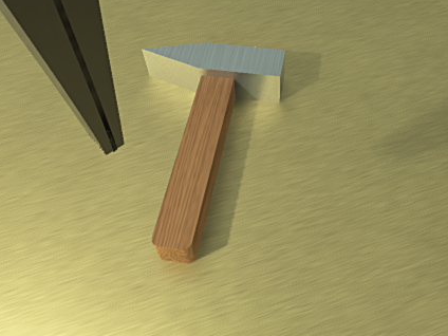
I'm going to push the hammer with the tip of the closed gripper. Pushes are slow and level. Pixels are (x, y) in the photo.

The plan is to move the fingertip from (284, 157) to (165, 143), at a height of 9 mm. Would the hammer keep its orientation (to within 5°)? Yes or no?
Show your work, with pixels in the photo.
In the photo, it goes mostly left.
The center of mass is at (224, 77). Projected to the push's height, it's at (225, 83).
The push's line passes below the center of mass.
Pushing left, below the center of mass, turns it clockwise.
Answer: No
